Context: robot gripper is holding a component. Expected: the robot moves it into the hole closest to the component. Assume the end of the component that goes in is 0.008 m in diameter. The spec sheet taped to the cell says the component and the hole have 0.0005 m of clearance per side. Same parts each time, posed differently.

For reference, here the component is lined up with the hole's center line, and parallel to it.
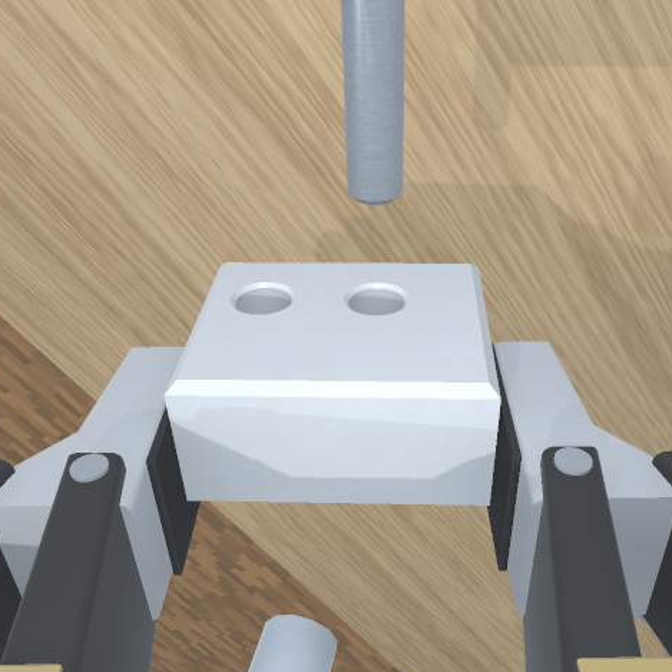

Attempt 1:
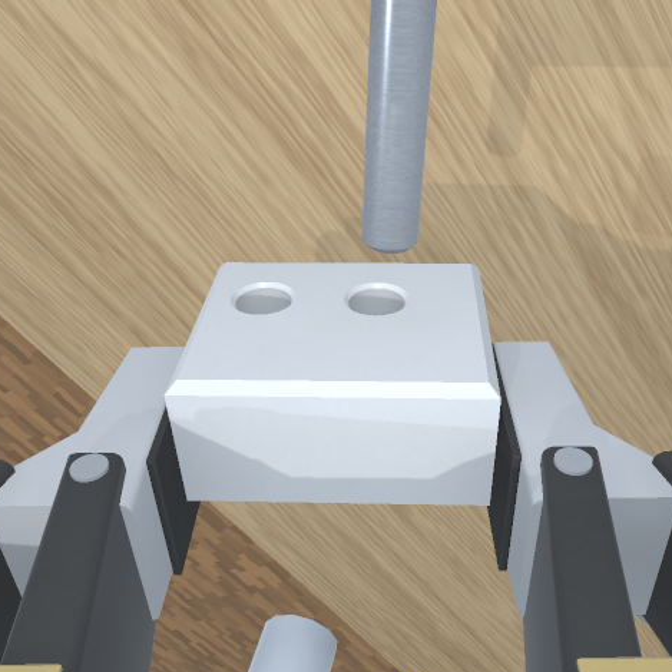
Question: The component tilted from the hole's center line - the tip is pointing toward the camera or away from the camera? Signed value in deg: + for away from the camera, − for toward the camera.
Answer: -2
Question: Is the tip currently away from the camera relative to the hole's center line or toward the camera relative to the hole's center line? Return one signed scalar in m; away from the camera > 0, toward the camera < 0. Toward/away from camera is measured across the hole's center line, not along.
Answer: -0.005
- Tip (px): [389, 245]
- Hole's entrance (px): [376, 298]
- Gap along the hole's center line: 0.012 m
